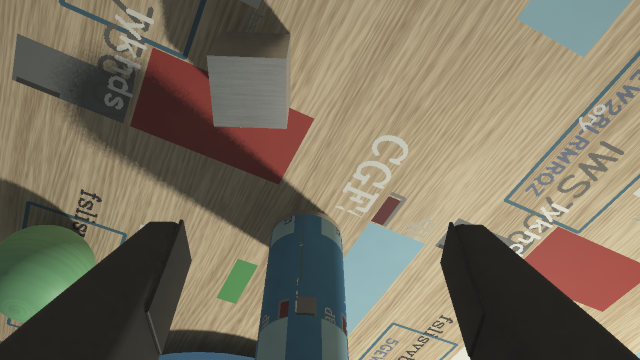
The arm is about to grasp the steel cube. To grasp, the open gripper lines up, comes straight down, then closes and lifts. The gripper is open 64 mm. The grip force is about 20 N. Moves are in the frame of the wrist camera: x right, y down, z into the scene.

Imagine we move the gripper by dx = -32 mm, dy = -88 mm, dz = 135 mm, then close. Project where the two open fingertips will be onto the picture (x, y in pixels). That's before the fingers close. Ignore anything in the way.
[200, 46] and [317, 48]

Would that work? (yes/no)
yes

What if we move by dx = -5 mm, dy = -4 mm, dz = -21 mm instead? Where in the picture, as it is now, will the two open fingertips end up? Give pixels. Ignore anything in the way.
[132, 233] and [446, 236]

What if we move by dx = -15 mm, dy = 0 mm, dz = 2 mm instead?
[131, 239] and [383, 241]
